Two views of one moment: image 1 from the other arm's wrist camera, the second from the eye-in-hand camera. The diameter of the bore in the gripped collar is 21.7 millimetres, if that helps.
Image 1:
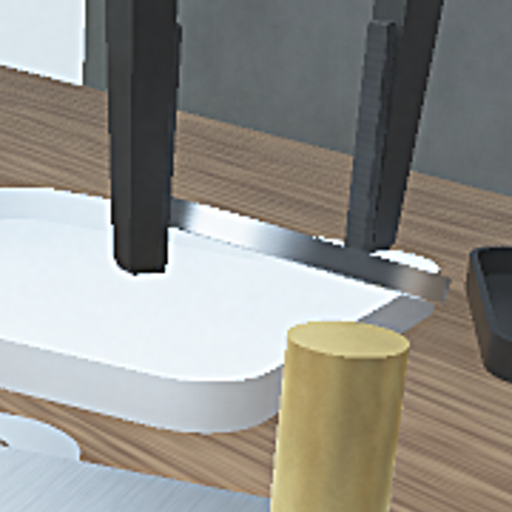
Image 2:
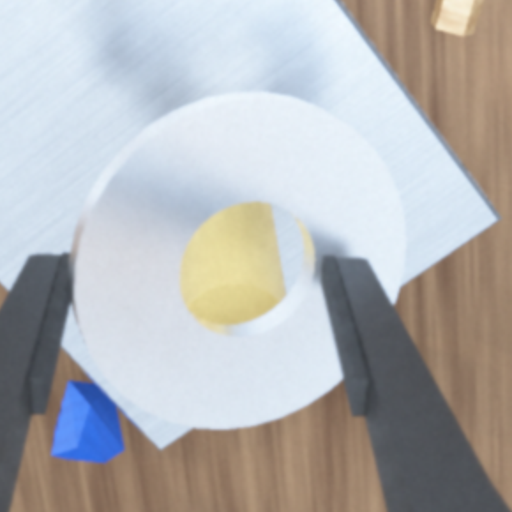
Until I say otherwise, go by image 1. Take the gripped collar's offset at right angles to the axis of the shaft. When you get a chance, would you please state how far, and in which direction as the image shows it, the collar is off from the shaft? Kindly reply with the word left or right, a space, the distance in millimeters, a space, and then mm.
left 11.0 mm

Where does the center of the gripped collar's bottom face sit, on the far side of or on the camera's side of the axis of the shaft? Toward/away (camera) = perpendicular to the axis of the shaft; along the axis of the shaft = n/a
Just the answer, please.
far side

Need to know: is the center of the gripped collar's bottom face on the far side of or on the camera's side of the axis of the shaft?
far side

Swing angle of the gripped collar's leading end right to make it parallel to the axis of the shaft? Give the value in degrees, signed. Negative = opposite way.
11

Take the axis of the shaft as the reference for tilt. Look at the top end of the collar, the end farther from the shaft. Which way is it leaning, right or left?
Right

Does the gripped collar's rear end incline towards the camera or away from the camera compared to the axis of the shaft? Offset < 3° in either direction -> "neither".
away

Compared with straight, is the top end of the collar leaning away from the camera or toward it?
Away
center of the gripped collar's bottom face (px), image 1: x=286, y=260
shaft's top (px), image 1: x=348, y=338
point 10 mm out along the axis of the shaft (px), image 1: x=354, y=275
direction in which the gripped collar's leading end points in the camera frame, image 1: [-0.28, 0.95, 0.15]
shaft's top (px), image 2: x=235, y=335
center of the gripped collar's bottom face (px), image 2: x=238, y=259
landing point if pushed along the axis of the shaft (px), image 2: x=236, y=238
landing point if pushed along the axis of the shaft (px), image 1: x=281, y=308
